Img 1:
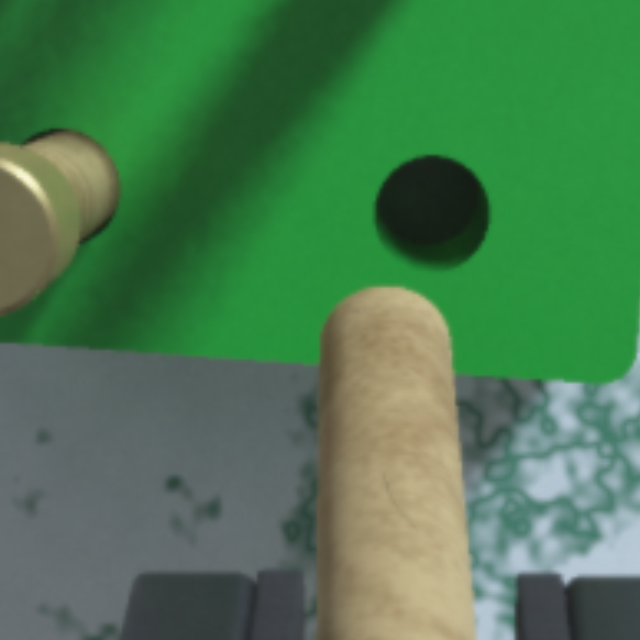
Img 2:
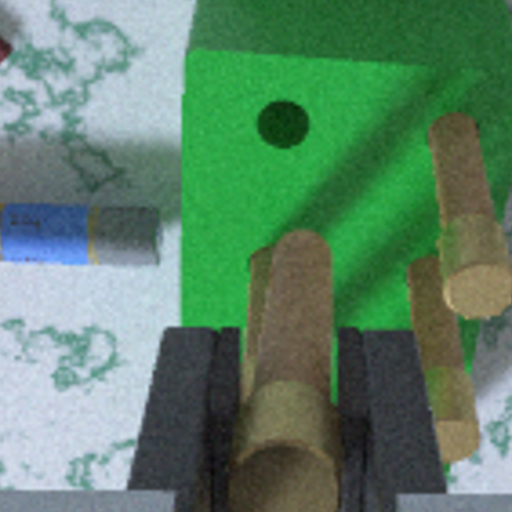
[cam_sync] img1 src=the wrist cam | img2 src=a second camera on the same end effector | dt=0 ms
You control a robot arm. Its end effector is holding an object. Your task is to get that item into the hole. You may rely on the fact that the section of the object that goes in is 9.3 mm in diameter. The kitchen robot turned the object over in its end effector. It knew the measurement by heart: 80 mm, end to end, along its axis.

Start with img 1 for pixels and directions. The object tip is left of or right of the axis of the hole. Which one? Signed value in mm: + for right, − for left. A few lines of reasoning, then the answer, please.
Tip at [384, 340], hole at [432, 214]
Gap along the axis ≈ 52.8 mm
Pushed straight in, it lands at [383, 268]
Its miss has a component of 48.5 px left
Scale that way ≈ 11.01 px/mm
Offset = 48.5 / 11.01 = 4.4 mm
Answer: -4.4

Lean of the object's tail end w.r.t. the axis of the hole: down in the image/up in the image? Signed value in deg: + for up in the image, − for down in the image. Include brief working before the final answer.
Tip at [384, 340]
30 mm back along its center line: [392, 544]
If it were straight, that would be at [385, 402]
The difference has a component of 145.7 px down in the image
At about 16.16 px/mm, that's 145.7 / 16.16 = 9.0 mm
Its tail end leans asin(9.0 / 30) = 17° that way, so its tip points up in the image
Answer: -17

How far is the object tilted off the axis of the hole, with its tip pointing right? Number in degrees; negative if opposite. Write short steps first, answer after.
Tip at [384, 340]
30 mm back along its center line: [392, 544]
If it were straight, that would be at [385, 402]
The difference has a component of 6.5 px right
At about 16.37 px/mm, that's 6.5 / 16.37 = 0.4 mm
Its tail end leans asin(0.4 / 30) = 1° that way, so its tip points left
Answer: -1

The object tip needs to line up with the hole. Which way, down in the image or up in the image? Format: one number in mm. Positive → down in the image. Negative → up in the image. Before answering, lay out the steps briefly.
Tip at [384, 340], hole at [432, 214]
Gap along the axis ≈ 52.8 mm
Pushed straight in, it lands at [383, 268]
Its miss has a component of 54.1 px down in the image
Scale that way ≈ 11.11 px/mm
Offset = 54.1 / 11.11 = 4.9 mm
Answer: -4.9

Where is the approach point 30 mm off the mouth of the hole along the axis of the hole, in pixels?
[439, 243]

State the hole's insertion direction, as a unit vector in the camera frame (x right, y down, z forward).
[-0.01, -0.24, 0.97]

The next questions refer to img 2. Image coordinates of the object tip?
[302, 256]

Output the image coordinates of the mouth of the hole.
[283, 124]

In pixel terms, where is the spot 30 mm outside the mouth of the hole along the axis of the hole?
[279, 206]

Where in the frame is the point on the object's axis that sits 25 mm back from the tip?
[298, 308]

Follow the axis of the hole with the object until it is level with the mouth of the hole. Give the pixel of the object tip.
[305, 102]
